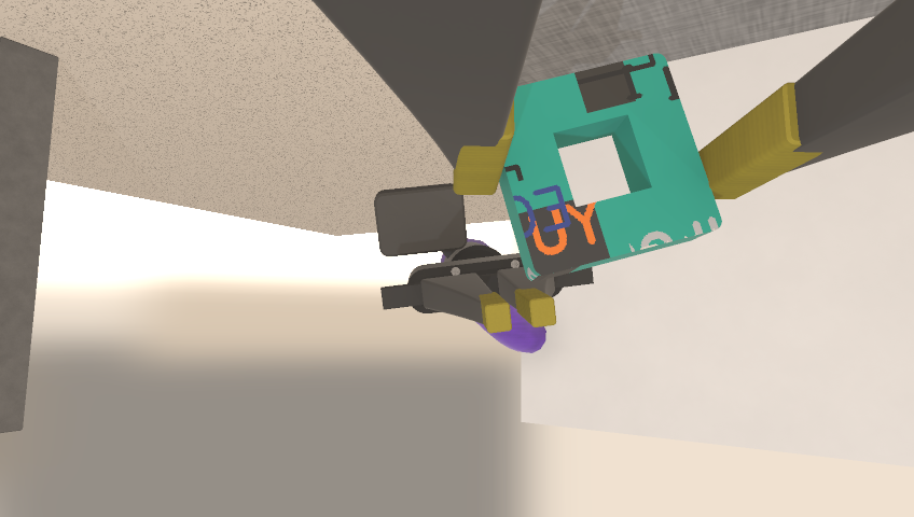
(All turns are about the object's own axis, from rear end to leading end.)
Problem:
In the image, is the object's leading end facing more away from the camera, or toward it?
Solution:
Away

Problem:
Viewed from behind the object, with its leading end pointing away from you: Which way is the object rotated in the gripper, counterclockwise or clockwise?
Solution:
Counterclockwise

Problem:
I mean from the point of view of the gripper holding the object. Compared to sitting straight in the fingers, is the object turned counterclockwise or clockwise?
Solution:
Counterclockwise
